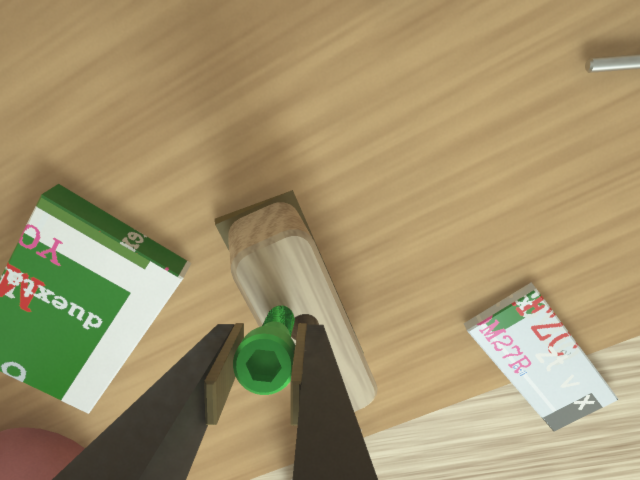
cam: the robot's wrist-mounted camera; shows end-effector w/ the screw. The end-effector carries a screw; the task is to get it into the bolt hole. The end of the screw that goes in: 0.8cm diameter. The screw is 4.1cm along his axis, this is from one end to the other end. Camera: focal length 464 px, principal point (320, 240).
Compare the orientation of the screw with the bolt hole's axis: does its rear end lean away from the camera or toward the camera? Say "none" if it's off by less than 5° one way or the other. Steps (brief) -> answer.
Leading end at (280, 318)
30 mm back along its center line: (269, 349)
If it were straight, that would be at (298, 385)
The difference has a component of 37.6 px toward the camera
At about 3.72 px/mm, that's 37.6 / 3.72 = 10.1 mm
Its rear end leans asin(10.1 / 30) = 20° that way, so its leading end points away from the camera
So: Toward
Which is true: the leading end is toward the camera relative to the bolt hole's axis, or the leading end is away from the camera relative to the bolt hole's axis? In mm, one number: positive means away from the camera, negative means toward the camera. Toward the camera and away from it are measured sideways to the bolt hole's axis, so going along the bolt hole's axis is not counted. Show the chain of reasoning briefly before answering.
Leading end at (280, 318), bolt hole at (303, 327)
Gap along the axis ≈ 1.5 mm
Pushed straight in, it lands at (280, 315)
Its miss has a component of 18.4 px toward the camera
Scale that way ≈ 2.97 px/mm
Offset = 18.4 / 2.97 = 6.2 mm
So: -6.2
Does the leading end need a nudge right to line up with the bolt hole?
Yes
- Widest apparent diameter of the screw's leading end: 27 px
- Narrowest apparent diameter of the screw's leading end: 26 px
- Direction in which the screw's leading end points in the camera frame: [0.00, -0.06, 1.00]
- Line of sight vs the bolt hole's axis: 33°
